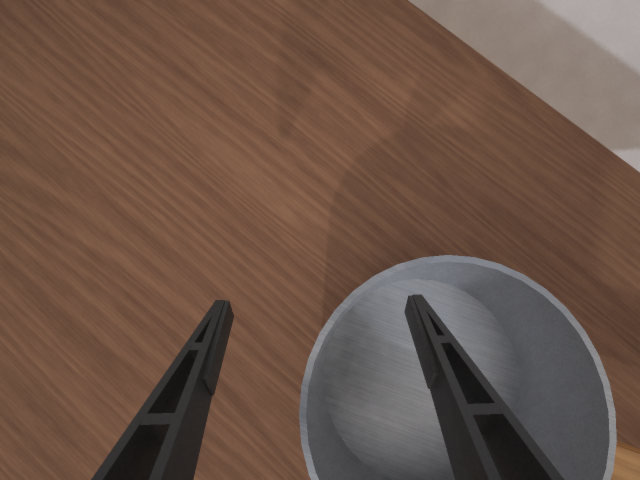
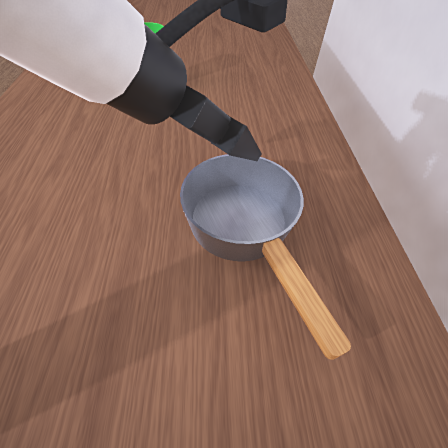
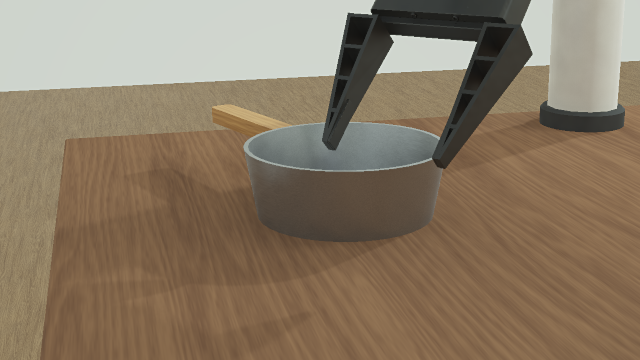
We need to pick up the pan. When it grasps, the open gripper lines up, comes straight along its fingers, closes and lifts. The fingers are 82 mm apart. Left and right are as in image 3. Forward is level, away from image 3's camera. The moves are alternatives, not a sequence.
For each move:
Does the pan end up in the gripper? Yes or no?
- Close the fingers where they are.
No
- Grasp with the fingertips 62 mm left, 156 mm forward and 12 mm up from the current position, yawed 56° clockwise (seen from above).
No
